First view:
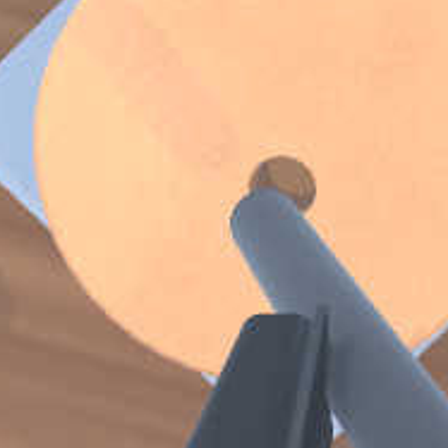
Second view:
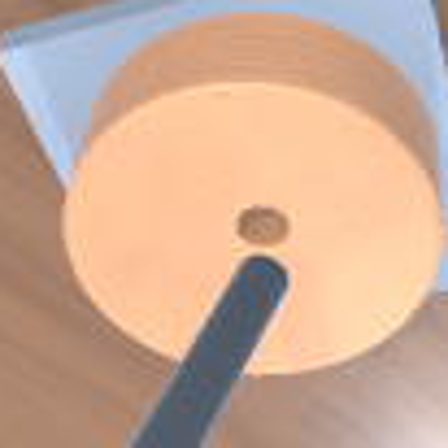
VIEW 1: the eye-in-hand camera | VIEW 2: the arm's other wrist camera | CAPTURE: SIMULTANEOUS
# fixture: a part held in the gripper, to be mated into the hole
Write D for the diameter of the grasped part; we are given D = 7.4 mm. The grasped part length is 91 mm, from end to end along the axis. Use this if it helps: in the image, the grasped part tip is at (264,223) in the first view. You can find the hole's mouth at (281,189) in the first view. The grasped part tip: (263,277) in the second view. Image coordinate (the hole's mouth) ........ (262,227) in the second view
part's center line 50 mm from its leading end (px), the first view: (355,358)
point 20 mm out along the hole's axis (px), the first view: (255,228)
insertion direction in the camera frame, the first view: [-0.02, -0.10, 0.99]
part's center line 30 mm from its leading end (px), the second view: (185,413)
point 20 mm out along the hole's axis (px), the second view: (252,326)
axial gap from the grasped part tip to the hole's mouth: 11.6 mm
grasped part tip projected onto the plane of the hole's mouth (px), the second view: (268,222)
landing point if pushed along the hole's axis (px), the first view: (279,201)
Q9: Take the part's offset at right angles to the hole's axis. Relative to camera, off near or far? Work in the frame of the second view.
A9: Near
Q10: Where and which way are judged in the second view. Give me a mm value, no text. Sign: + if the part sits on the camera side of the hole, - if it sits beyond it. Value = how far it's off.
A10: 1.1
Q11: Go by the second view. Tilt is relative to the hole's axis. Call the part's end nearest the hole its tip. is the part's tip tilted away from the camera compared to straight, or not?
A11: yes
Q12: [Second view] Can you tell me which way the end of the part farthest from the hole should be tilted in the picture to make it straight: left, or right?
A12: Right
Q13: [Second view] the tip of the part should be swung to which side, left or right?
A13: left
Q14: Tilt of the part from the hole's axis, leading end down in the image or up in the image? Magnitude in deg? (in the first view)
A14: up, 1 degree
